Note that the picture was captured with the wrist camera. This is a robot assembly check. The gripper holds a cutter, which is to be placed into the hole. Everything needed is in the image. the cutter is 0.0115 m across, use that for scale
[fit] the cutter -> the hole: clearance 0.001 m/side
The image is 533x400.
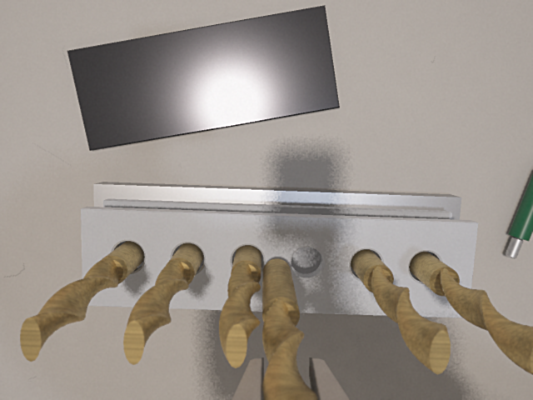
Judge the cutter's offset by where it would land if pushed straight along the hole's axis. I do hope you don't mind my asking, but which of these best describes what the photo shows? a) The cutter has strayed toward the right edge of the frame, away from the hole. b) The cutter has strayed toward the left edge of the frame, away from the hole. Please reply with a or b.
b

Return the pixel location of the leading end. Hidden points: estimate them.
[276, 271]

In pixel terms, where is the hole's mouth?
[307, 263]

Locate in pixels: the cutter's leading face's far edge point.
[279, 282]

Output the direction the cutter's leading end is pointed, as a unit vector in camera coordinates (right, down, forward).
[-0.01, -0.13, 0.99]

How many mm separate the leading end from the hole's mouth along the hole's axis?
5.9 mm

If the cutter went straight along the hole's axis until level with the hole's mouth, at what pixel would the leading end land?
[276, 267]

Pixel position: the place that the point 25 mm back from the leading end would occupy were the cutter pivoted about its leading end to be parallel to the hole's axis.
[278, 293]
